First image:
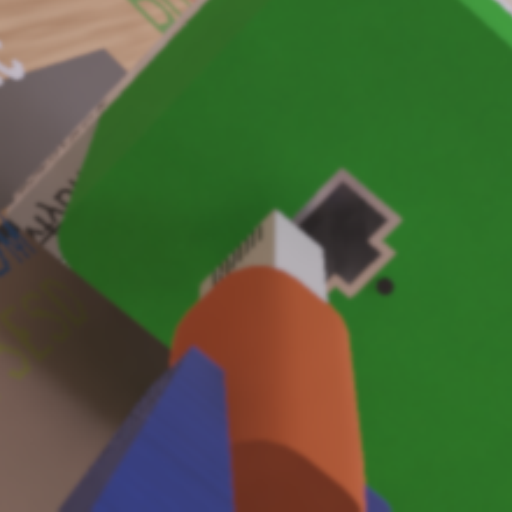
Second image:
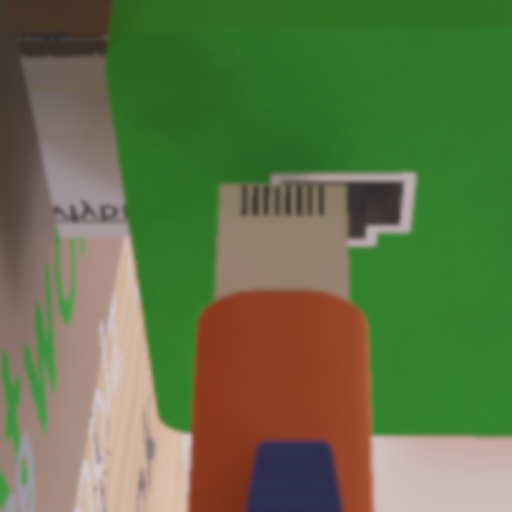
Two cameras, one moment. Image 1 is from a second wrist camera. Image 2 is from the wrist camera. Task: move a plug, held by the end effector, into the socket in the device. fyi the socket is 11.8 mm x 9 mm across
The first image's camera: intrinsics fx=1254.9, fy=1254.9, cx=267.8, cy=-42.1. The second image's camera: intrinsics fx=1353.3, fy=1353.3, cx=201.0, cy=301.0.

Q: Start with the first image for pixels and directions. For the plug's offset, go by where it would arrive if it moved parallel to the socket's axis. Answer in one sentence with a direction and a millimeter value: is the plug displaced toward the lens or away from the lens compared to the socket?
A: It is displaced 0.8 mm away from the lens.
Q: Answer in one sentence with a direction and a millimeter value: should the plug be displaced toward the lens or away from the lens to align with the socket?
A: It should be displaced 0.8 mm toward the lens.
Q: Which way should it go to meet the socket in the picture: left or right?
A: Right
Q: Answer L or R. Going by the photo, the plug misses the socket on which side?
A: L
